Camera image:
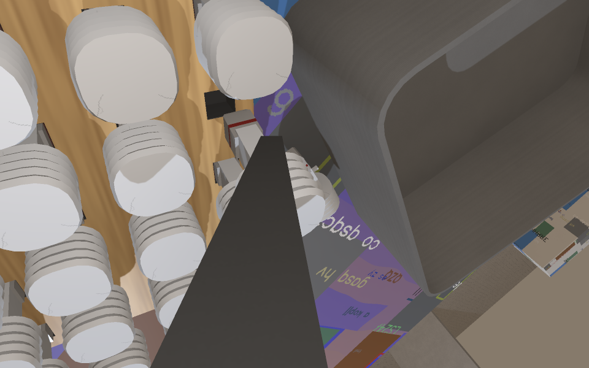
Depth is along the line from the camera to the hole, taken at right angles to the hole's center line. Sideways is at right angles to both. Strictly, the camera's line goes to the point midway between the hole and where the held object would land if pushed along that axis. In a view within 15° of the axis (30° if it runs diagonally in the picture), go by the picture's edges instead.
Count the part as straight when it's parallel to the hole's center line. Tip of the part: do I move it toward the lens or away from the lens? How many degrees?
Away from the lens, 7.8°
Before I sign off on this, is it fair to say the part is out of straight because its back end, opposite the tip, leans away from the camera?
Yes
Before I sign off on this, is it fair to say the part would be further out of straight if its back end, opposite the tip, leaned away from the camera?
Yes
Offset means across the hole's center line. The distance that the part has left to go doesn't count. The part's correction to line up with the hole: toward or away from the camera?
Toward
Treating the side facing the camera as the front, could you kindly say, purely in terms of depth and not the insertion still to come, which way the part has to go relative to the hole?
Toward the front
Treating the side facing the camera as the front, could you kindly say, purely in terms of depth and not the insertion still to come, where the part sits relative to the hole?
Behind it
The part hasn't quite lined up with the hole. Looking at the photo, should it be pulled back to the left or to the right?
It should be pulled back to the left.
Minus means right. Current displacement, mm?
-1 mm
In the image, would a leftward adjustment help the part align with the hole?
Yes
